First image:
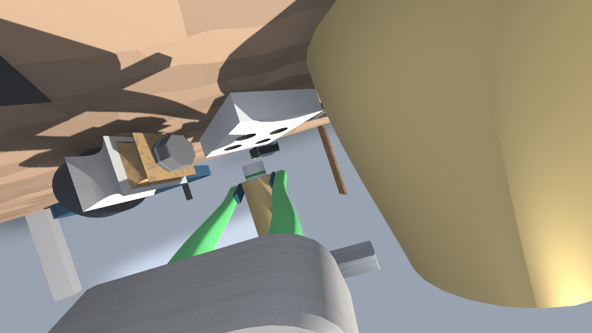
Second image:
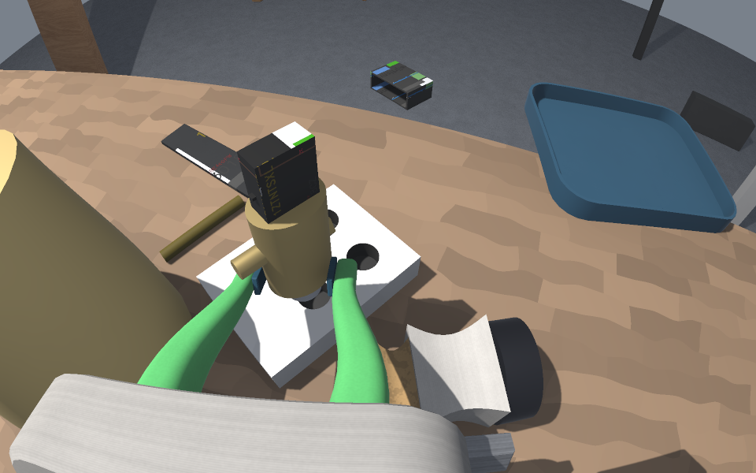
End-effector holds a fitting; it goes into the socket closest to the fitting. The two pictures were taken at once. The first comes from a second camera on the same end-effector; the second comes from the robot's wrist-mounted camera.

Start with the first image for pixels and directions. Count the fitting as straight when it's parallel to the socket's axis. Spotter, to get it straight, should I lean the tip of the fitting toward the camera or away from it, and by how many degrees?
Away from the camera, 2°
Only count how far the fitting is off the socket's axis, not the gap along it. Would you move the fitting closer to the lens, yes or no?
No
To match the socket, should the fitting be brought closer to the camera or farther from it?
Farther
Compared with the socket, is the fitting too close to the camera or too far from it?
Too close
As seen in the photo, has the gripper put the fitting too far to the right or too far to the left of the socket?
It has put it too far to the left.
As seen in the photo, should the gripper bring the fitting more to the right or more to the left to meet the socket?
It should bring it more to the right.
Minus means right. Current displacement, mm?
2 mm
